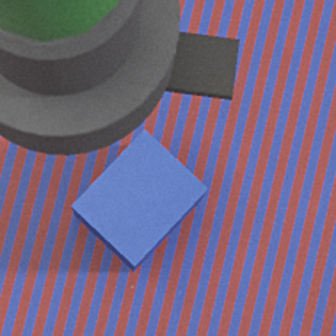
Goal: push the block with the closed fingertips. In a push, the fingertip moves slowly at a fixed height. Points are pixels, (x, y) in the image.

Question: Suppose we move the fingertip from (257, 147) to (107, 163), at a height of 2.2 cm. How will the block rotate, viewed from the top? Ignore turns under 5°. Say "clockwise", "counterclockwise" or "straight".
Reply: counterclockwise
